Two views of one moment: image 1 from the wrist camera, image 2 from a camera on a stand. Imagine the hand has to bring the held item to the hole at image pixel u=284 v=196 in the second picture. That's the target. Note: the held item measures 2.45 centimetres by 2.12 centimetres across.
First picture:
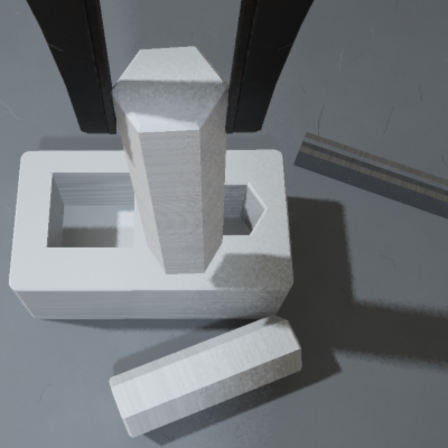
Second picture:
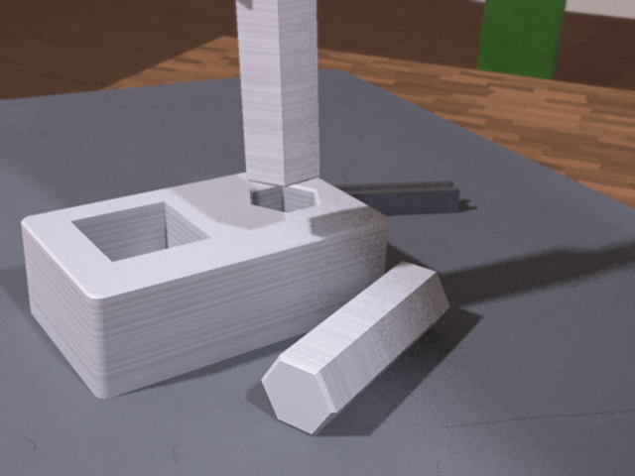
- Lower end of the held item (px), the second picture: (282, 172)
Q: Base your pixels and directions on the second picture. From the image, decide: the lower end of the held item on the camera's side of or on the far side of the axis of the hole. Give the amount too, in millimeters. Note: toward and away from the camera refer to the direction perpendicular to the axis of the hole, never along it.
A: 32.1 mm to the camera's side
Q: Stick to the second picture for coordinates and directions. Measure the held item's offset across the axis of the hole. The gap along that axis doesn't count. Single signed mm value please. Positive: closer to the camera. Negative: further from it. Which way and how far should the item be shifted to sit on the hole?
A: -32.1
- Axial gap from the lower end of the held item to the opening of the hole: 21.3 mm
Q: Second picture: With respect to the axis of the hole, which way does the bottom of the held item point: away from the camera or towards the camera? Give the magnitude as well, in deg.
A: 1.5° away
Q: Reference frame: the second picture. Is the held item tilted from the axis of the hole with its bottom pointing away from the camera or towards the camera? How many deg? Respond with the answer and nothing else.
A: 1.5° away
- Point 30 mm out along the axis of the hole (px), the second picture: (287, 112)
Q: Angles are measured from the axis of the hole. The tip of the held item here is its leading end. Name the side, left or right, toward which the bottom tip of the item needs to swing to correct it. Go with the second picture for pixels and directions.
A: left
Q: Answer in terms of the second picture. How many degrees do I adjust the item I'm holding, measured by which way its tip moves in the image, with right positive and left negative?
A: -3.8°
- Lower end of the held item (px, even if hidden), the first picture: (184, 245)
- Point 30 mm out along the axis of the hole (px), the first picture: (242, 161)
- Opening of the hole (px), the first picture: (232, 208)
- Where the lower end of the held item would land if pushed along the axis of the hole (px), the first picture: (183, 271)
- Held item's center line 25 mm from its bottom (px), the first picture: (180, 204)
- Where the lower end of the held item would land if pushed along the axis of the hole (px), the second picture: (280, 237)
